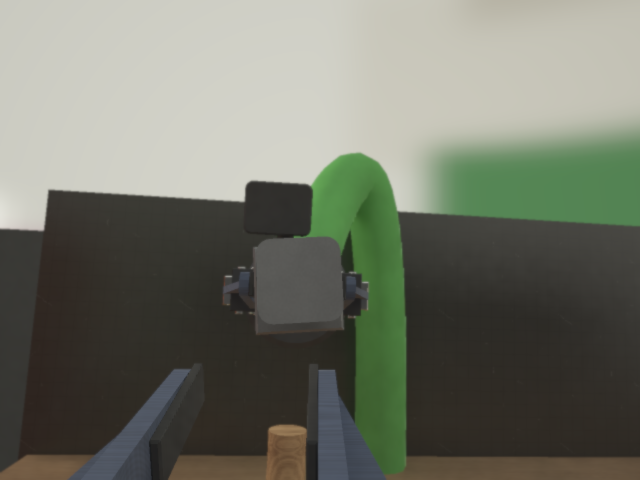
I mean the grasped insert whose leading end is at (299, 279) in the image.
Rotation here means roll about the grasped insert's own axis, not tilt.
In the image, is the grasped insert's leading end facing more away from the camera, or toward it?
Toward

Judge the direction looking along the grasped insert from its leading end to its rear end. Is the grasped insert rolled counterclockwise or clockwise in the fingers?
Counterclockwise

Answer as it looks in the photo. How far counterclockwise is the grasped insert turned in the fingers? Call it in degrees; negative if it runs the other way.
5

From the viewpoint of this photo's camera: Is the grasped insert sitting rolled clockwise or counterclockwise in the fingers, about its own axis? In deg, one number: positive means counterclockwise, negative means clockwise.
5
